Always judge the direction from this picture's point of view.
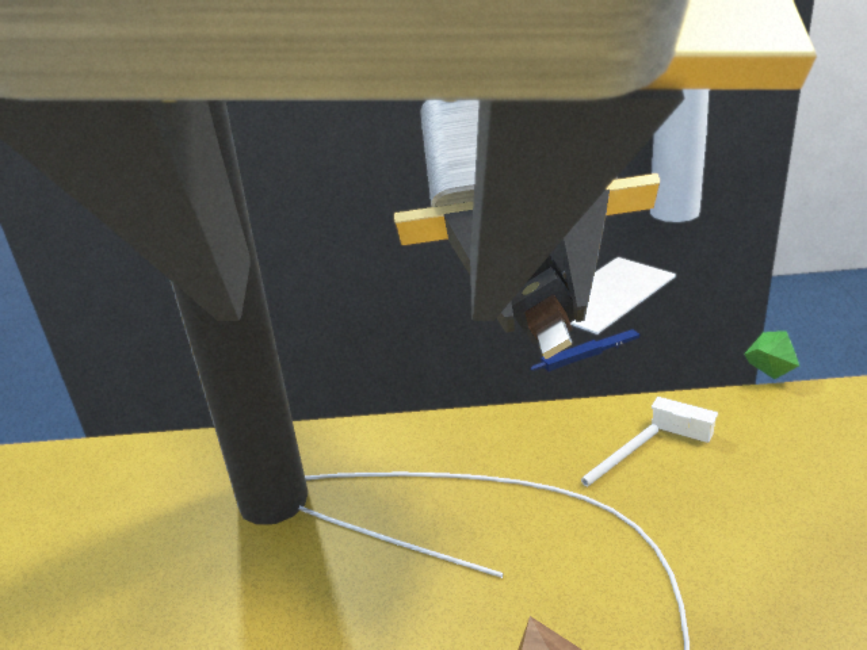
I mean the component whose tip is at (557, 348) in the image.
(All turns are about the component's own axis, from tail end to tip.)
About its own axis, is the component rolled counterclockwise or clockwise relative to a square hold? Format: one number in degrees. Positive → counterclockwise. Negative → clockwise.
26
